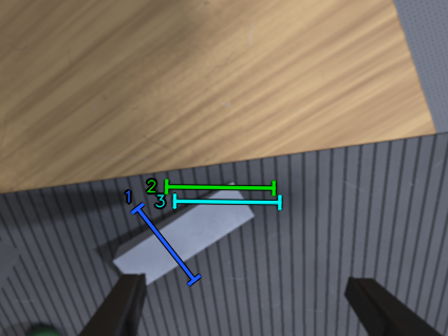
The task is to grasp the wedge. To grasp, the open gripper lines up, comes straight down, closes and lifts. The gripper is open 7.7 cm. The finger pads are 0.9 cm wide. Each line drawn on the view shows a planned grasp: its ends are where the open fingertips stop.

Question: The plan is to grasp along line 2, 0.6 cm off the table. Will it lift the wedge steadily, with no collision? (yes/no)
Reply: no
